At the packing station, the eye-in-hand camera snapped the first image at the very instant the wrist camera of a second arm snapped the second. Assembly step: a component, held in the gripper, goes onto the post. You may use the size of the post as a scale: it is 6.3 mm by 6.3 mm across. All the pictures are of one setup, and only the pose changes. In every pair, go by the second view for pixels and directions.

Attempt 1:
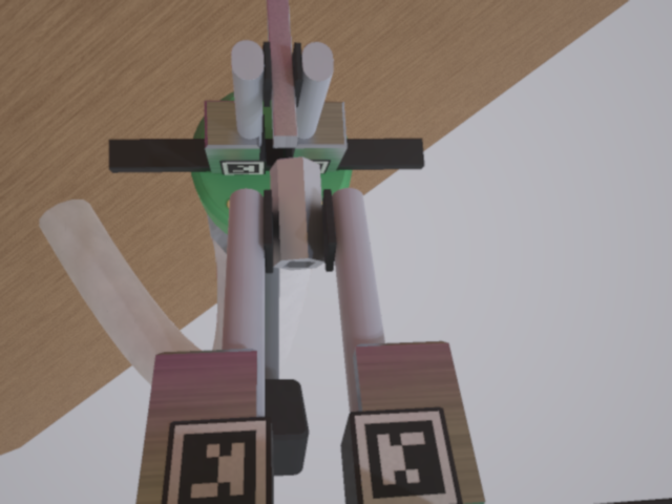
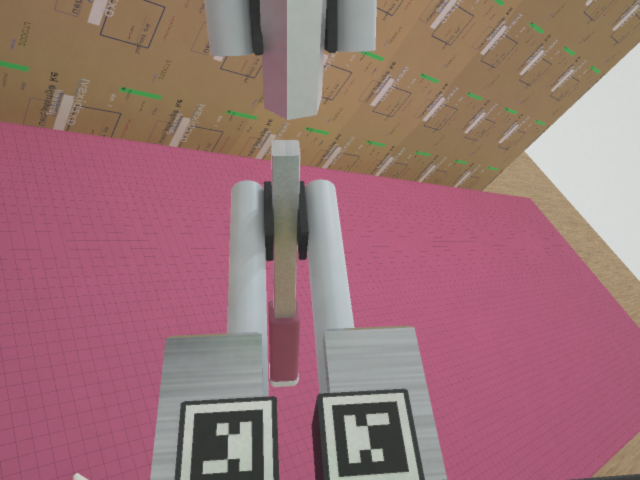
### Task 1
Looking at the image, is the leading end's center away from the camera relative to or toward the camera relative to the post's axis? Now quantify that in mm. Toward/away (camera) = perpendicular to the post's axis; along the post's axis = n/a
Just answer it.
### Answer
3.2 mm away
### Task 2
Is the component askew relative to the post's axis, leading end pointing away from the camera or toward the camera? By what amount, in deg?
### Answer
4 degrees away
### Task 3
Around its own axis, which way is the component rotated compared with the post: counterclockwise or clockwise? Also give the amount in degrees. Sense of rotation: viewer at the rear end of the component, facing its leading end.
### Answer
14 degrees clockwise
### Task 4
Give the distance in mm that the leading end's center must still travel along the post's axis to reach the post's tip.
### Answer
9.1 mm

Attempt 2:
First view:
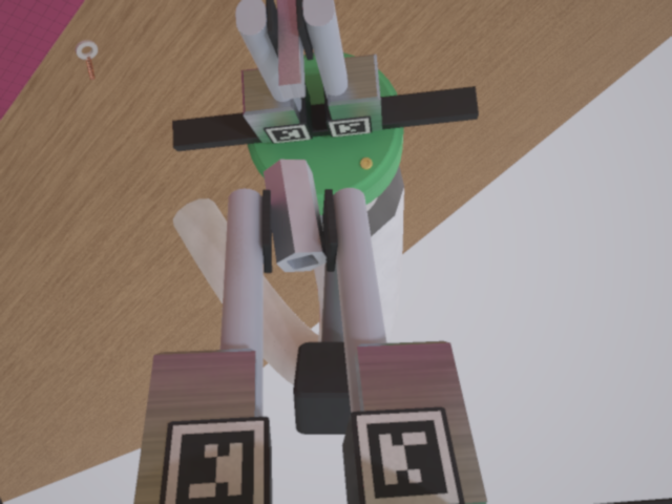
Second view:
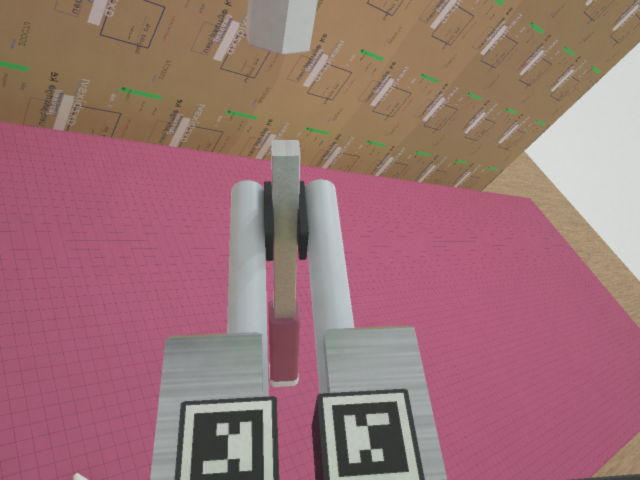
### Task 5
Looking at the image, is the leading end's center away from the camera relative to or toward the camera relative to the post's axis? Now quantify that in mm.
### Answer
0.6 mm toward
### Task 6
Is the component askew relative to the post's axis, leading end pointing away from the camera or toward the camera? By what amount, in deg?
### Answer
5 degrees toward
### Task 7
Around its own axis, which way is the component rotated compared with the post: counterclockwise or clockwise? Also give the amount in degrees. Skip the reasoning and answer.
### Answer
6 degrees counterclockwise
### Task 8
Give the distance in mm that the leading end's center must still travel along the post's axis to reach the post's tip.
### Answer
24.0 mm

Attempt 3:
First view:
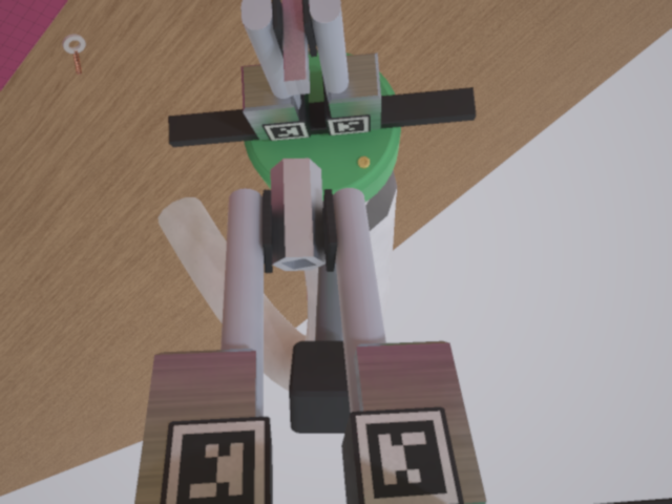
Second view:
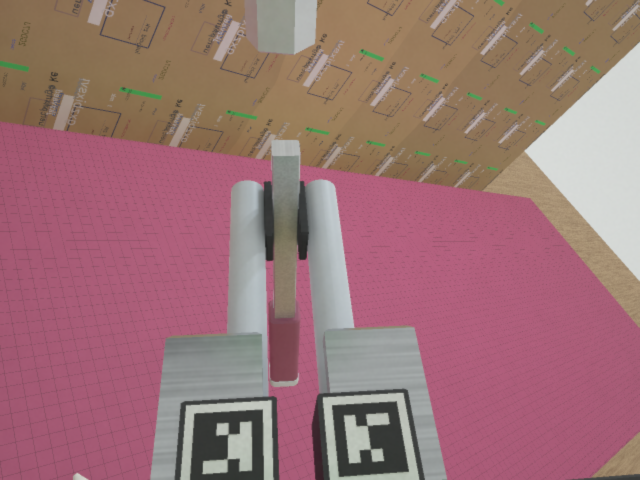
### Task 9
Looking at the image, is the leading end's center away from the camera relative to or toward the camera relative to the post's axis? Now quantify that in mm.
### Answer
0.7 mm toward
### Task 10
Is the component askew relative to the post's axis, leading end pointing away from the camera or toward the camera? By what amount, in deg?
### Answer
0 degrees
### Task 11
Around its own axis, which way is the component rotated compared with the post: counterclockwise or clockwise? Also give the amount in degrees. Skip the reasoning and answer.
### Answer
20 degrees counterclockwise
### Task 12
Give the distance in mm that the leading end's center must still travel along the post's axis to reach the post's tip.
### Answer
24.2 mm

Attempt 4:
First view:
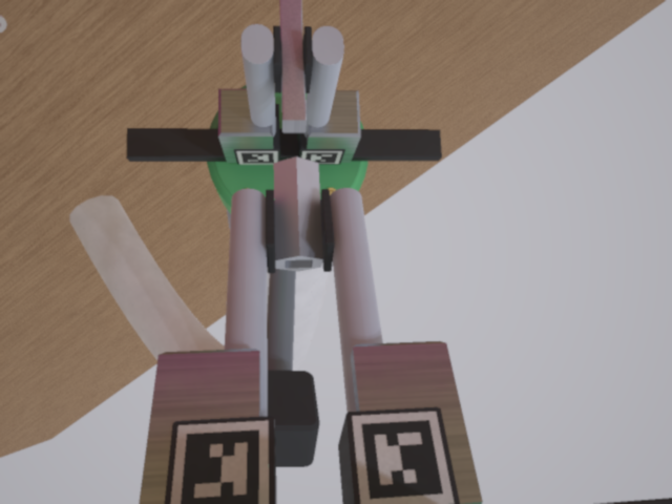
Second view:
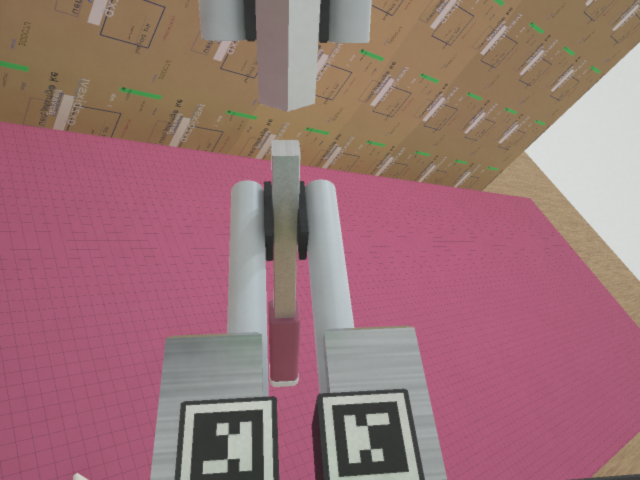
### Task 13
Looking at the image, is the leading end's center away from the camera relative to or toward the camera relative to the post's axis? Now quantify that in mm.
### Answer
0.0 mm
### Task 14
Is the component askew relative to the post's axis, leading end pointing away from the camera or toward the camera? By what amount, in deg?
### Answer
0 degrees
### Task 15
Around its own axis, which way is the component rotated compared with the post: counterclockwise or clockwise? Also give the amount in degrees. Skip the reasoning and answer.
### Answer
0 degrees
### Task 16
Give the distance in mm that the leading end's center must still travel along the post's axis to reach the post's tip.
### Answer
12.5 mm

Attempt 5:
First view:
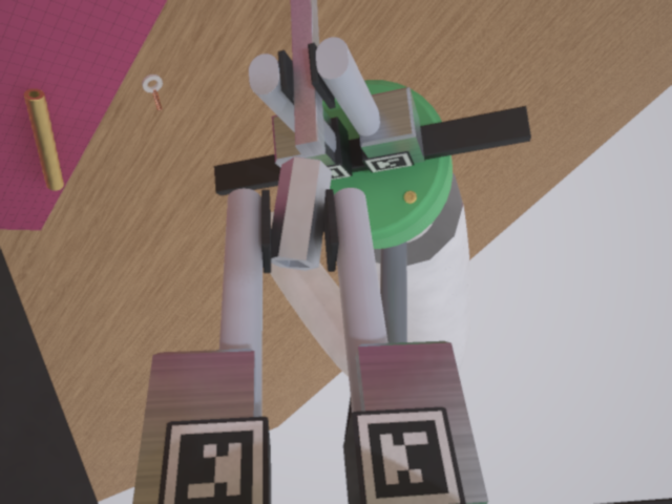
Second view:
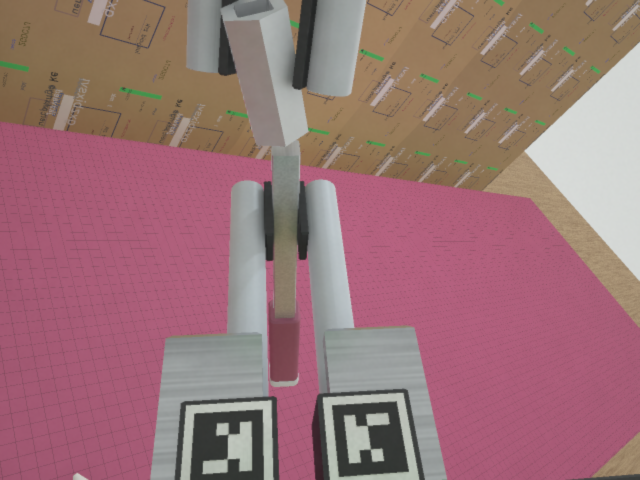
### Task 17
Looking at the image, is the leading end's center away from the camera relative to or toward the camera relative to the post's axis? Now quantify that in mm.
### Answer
0.9 mm toward
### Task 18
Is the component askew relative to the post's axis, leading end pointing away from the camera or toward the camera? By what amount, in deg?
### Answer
1 degree away
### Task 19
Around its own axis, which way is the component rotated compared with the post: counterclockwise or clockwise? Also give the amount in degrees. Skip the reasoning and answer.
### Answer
10 degrees counterclockwise
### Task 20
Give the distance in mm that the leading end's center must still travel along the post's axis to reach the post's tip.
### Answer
4.6 mm

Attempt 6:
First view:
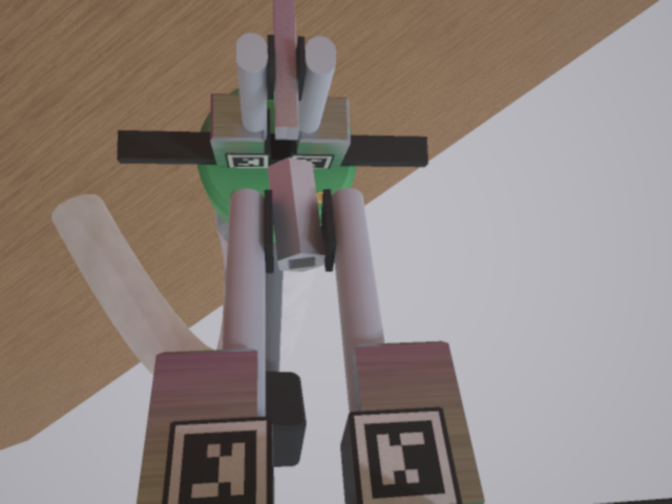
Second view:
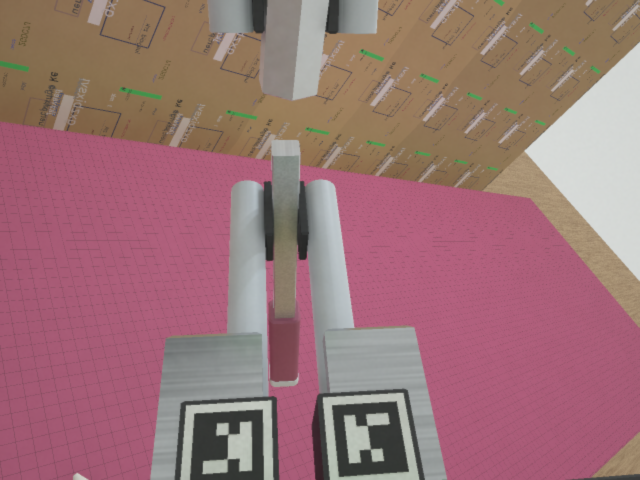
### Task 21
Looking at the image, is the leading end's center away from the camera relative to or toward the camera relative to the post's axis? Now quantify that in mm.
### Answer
3.1 mm away
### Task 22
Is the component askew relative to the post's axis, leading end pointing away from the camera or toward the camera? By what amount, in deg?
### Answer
4 degrees toward
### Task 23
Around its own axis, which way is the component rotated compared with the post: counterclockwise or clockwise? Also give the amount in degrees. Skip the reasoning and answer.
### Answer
6 degrees counterclockwise
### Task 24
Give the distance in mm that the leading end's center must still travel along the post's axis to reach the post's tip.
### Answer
12.8 mm
